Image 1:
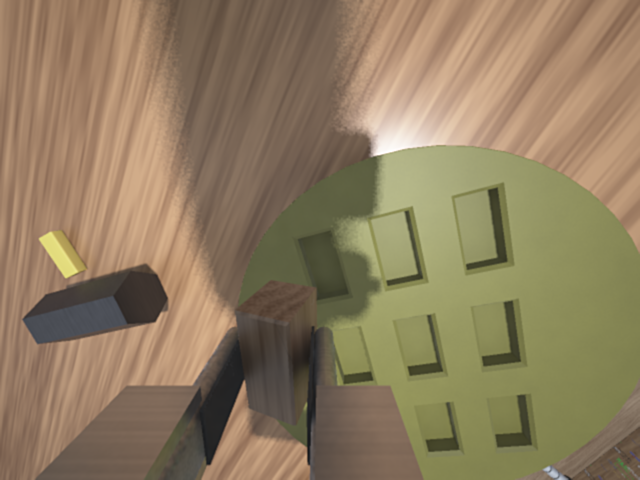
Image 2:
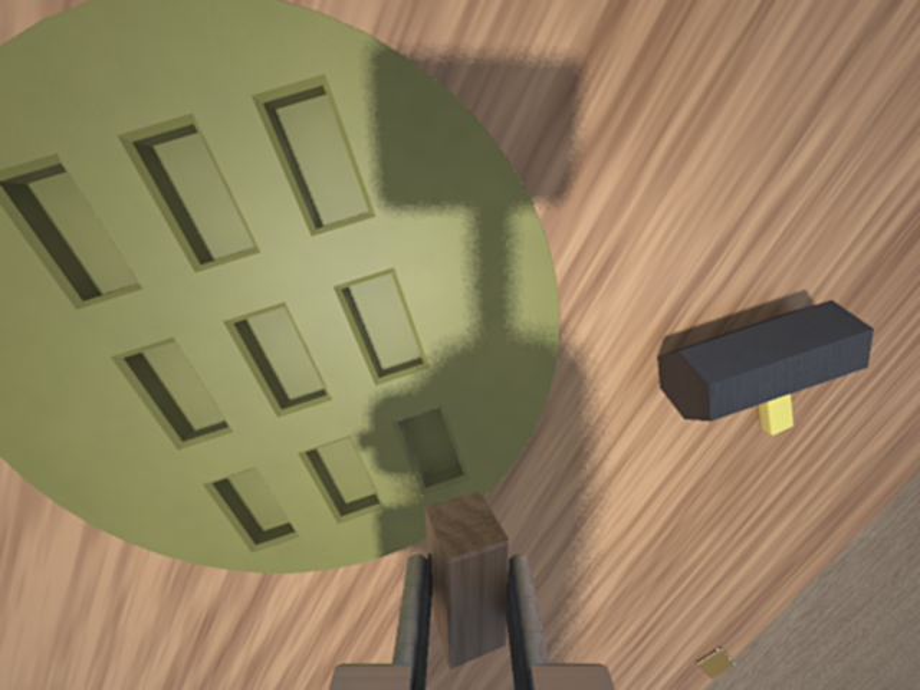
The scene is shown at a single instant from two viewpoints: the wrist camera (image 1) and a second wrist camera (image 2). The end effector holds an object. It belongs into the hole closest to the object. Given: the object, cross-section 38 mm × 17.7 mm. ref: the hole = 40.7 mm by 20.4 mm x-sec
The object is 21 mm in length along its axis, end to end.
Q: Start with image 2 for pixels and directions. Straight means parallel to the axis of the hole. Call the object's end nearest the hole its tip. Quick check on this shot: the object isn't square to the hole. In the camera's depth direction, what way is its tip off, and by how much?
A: Away from the camera, 3°
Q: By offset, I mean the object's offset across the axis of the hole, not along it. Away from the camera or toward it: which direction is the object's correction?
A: Away from the camera.
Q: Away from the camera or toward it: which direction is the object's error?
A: Toward the camera.
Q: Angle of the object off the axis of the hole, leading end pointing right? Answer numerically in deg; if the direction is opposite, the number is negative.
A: -13
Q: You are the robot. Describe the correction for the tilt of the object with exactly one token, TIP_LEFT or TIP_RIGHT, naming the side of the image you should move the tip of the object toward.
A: TIP_RIGHT
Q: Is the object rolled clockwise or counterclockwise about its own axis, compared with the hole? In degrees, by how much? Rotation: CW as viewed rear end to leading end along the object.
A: clockwise, 16°
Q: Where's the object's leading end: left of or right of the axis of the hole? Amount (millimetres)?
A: right, 3.8 mm
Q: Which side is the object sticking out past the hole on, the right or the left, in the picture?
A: right
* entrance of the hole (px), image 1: (323, 268)
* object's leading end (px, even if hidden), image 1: (296, 327)
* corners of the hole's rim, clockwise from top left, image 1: (296, 239), (330, 231), (348, 295), (316, 302)
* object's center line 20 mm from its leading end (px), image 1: (267, 368)
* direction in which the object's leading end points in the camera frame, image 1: [0.34, -0.29, 0.89]
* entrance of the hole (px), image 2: (432, 452)
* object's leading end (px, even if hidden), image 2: (453, 546)
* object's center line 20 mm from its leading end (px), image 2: (477, 603)
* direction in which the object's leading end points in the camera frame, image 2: [-0.34, -0.25, 0.90]
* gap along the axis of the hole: 54.4 mm
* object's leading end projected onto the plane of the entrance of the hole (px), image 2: (439, 445)
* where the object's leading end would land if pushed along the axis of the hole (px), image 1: (317, 273)
